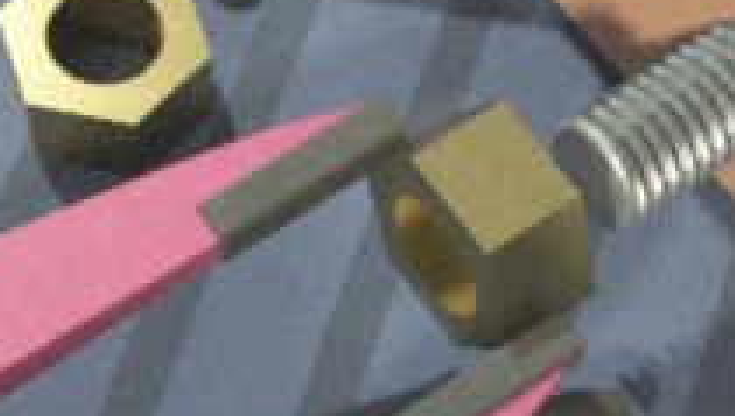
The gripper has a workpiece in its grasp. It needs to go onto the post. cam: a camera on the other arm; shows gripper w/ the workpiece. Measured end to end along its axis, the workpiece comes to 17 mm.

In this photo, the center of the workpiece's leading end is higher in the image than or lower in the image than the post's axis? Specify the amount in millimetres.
Higher, 2.6 mm
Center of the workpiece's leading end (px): (524, 200)
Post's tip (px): (589, 179)
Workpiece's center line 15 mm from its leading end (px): (445, 250)
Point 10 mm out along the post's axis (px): (538, 211)
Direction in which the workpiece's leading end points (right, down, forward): [0.82, -0.54, 0.20]
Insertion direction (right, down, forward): [0.81, -0.54, 0.22]
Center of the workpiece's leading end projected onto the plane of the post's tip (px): (581, 164)
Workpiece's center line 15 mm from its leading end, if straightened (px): (446, 250)
